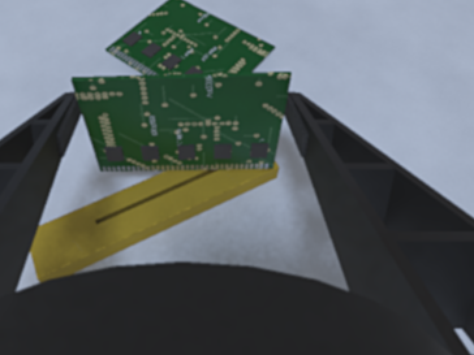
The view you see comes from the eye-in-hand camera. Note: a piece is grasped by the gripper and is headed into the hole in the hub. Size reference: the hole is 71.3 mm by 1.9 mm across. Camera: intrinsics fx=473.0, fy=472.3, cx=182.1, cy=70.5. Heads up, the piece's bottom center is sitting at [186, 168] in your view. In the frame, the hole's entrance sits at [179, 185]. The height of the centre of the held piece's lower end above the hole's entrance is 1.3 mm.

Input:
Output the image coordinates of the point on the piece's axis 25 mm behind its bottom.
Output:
[184, 133]
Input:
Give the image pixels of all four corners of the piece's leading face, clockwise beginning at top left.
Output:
[104, 168], [269, 165], [269, 168], [103, 172]
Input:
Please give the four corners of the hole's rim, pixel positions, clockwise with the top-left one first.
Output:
[97, 219], [252, 150], [254, 154], [99, 223]
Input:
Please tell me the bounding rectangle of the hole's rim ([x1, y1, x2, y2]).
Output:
[97, 150, 254, 223]
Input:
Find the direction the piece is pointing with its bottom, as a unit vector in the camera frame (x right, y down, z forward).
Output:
[0.04, 0.67, 0.74]
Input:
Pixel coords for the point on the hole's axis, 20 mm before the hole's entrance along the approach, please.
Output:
[177, 159]
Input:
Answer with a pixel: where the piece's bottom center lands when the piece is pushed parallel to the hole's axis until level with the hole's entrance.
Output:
[186, 170]
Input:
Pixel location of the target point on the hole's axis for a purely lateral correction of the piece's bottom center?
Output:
[179, 183]
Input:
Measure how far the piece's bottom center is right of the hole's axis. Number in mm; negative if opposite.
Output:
3
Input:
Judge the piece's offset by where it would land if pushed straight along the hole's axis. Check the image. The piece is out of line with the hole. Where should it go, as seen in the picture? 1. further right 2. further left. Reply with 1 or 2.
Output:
2
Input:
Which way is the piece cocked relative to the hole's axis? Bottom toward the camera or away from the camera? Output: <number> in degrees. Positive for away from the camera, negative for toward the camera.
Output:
0
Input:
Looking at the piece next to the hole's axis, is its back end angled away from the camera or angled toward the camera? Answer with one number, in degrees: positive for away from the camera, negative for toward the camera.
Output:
0
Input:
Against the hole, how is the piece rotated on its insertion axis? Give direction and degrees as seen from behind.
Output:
Clockwise 25°
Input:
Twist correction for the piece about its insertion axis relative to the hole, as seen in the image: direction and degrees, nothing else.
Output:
counterclockwise 25°
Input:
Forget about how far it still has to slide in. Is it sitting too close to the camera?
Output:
No
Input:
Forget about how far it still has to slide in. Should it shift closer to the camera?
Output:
Yes
